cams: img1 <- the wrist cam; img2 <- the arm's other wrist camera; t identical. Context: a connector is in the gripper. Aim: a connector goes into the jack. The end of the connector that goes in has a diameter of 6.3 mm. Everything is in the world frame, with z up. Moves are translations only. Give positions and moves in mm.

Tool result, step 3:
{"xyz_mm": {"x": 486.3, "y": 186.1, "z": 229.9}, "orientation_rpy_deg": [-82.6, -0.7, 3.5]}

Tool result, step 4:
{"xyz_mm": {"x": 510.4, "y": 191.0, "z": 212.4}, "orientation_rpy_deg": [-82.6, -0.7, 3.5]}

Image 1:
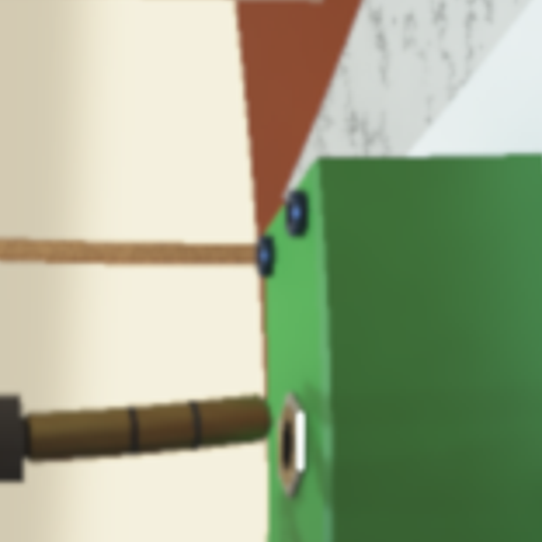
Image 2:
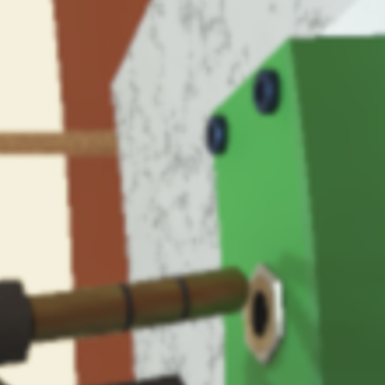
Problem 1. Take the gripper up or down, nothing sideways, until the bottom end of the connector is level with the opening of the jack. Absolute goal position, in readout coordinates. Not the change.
{"x": 510.4, "y": 191.0, "z": 209.4}
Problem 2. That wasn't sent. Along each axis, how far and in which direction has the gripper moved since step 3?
{"x": 24.1, "y": 4.9, "z": -17.5}
